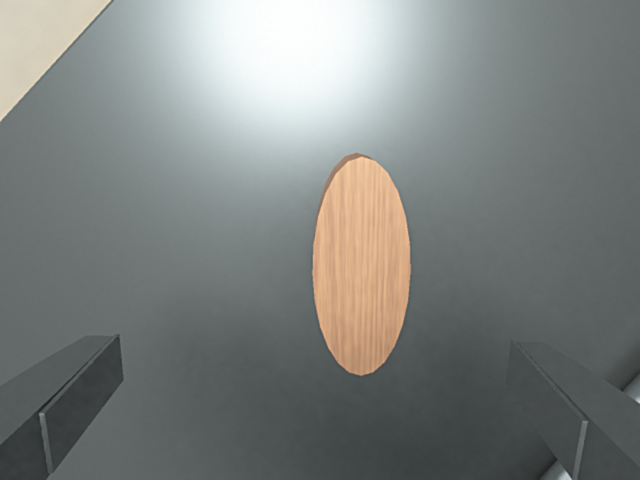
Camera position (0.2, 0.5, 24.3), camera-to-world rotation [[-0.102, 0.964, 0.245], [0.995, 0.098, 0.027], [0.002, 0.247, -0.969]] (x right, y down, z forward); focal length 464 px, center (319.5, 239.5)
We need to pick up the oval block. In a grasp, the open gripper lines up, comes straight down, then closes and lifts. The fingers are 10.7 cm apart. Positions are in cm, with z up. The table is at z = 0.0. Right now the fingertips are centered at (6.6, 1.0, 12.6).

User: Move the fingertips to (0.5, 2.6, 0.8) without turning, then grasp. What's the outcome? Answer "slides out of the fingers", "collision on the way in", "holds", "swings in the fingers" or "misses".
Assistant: misses

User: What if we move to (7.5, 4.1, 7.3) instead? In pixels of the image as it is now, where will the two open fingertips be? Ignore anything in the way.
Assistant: (254, 318) and (525, 322)
